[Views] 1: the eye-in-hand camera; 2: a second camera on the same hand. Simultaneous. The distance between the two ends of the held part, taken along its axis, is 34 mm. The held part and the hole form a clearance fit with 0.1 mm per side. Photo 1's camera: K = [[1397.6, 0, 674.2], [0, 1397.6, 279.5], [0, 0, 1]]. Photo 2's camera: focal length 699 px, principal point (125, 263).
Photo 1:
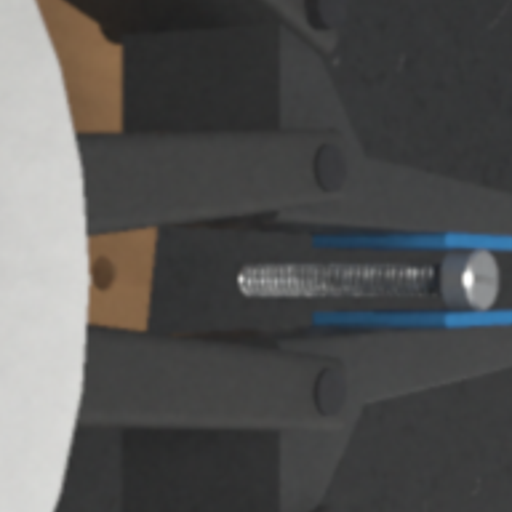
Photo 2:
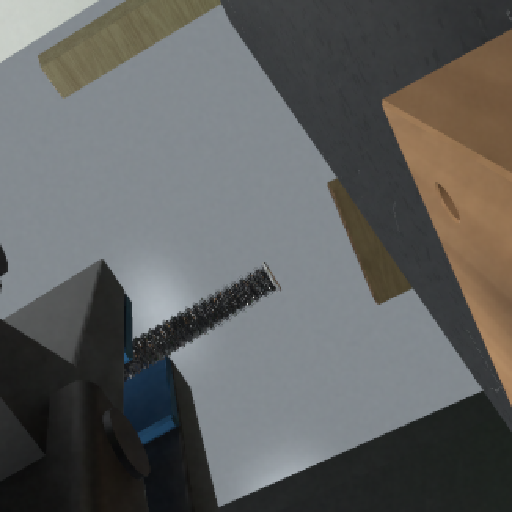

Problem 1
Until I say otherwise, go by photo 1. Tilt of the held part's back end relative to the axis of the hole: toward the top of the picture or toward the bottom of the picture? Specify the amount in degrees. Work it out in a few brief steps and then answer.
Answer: Tip at (248, 279)
30 mm back along its center line: (457, 279)
If it were straight, that would be at (464, 290)
The difference has a component of 10.3 px toward the top of the picture
At about 8.37 px/mm, that's 10.3 / 8.37 = 1.2 mm
Its back end leans asin(1.2 / 30) = 2° that way, so its tip points toward the bottom of the picture
=> 2° up
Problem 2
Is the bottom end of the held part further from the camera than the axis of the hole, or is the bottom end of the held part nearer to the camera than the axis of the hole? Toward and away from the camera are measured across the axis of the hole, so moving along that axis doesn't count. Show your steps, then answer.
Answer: Photo 1: tip at (248, 279), hole at (104, 272)
Photo 2: tip at (273, 275), hole at (447, 202)
Let g be the gap along the axis, d the offset away from photo 1's camera, and s the offset downward in photo 1
s ≈ 0.0 mm
In photo 1 it looks 16.8 mm out along the axis: 0.77 g + 0.63 d = 16.8
In photo 2 it looks 19.2 mm out along the axis: 0.98 g + 0.19 d - 0.09 s = 19.2
Solving: g = 18.9 mm, d = 3.6 mm
=> further
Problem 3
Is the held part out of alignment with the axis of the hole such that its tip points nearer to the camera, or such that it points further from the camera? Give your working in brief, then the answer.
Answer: Tip at (248, 279)
30 mm back along its center line: (457, 279)
If it were straight, that would be at (464, 290)
The difference has a component of 6.3 px nearer to the camera
At about 3.7 px/mm, that's 6.3 / 3.7 = 1.7 mm
Its back end leans asin(1.7 / 30) = 3° that way, so its tip points further from the camera
=> further
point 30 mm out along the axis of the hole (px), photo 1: (309, 283)
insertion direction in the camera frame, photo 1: [-0.95, -0.04, 0.30]
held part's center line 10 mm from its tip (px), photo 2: (196, 320)
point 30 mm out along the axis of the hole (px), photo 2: (188, 333)
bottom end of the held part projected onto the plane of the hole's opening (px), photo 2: (434, 194)
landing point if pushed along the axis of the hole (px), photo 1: (122, 273)
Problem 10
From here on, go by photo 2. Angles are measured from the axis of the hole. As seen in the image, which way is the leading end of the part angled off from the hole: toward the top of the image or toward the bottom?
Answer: top
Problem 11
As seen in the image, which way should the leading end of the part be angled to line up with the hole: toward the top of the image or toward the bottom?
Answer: bottom
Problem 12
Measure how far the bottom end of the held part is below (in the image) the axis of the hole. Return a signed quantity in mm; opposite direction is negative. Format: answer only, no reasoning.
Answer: -1.4
